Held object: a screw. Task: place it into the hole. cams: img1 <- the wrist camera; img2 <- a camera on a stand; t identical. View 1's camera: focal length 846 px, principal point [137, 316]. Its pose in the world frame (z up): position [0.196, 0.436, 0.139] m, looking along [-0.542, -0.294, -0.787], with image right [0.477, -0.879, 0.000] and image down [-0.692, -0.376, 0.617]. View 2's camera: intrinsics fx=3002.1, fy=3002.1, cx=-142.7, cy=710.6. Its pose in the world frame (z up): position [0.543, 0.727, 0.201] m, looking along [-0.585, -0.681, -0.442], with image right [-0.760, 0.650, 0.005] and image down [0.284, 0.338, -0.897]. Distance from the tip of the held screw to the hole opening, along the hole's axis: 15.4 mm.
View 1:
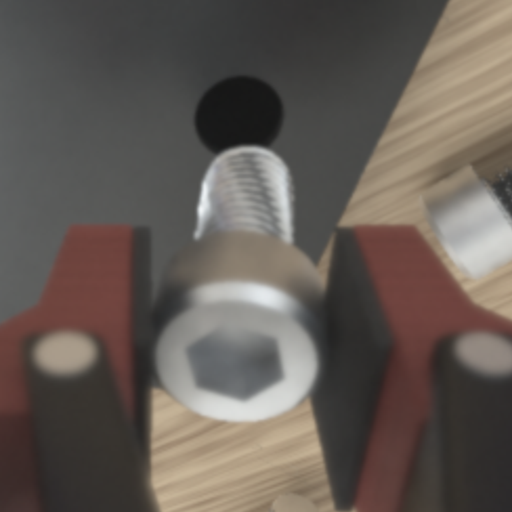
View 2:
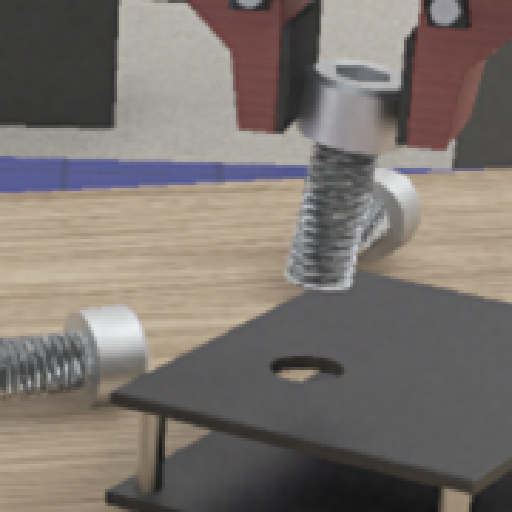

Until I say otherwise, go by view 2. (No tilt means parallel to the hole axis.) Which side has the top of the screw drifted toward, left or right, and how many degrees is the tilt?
Right, 8°
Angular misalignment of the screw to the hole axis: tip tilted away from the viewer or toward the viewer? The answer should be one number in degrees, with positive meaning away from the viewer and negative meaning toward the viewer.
+2
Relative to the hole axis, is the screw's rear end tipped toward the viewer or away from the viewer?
Toward
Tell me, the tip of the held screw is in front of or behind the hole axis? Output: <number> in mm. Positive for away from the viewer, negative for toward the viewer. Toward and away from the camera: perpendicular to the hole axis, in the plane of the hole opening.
+2.3
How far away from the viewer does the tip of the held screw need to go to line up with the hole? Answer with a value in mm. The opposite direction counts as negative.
-2.3
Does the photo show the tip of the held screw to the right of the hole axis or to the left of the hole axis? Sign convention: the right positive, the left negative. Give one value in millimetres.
+0.6
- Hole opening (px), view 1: [239, 118]
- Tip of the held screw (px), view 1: [247, 184]
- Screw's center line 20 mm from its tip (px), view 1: [242, 266]
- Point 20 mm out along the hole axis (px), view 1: [253, 185]
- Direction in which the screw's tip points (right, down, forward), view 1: [0.14, -0.61, 0.78]
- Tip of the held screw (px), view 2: [317, 281]
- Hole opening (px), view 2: [307, 368]
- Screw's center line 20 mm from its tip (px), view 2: [340, 172]
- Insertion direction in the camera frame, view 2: [0.00, 0.90, 0.44]
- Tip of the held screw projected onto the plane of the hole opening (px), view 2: [310, 364]
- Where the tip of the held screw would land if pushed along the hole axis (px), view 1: [237, 133]
